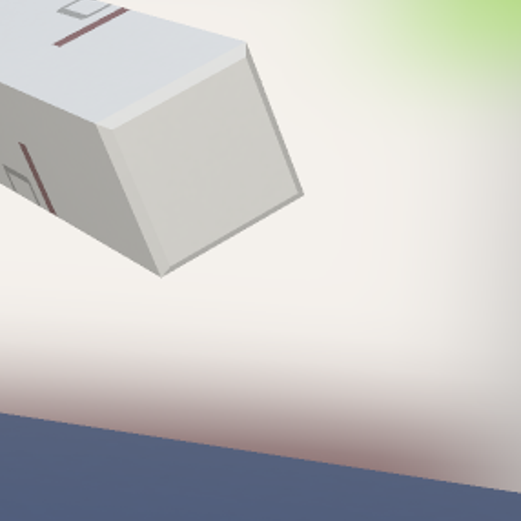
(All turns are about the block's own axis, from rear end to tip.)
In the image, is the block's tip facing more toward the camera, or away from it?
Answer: toward
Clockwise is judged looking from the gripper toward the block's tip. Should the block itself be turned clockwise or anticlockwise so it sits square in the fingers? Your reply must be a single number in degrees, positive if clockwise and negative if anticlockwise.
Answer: -30
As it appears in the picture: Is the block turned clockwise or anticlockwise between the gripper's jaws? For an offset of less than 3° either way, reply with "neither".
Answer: anticlockwise
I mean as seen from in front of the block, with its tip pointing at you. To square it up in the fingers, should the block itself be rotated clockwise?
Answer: yes
